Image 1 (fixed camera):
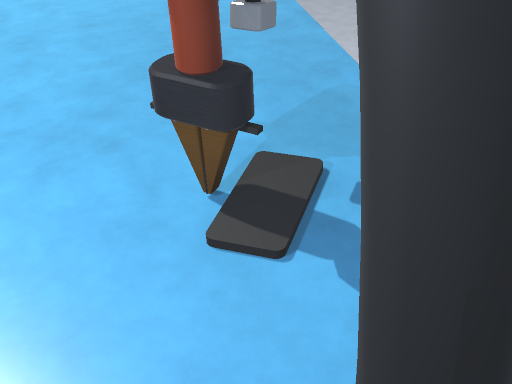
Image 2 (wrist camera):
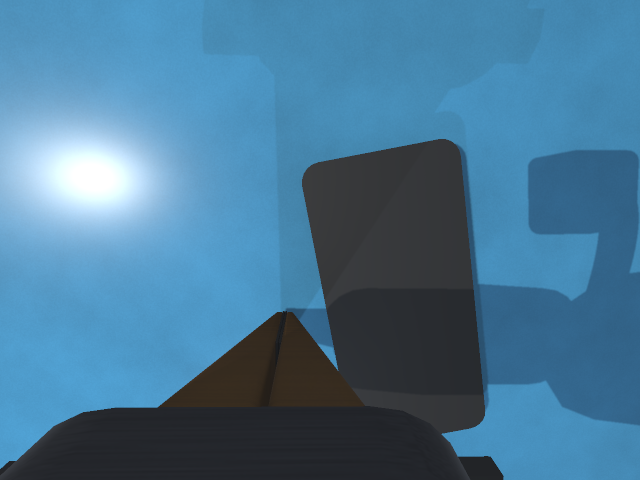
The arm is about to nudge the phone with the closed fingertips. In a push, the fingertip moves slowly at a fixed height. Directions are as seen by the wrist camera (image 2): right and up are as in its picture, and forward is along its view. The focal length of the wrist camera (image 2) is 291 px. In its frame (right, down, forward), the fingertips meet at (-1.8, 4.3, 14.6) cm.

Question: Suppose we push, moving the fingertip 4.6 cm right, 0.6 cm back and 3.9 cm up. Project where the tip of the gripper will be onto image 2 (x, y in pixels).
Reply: (379, 249)

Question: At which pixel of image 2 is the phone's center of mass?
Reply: (398, 304)

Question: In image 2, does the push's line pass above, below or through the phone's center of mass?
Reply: Above it

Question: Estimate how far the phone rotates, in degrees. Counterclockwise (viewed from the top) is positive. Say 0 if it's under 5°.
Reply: -26

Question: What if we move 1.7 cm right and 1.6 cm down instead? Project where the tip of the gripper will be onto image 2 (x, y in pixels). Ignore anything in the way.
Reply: (318, 357)
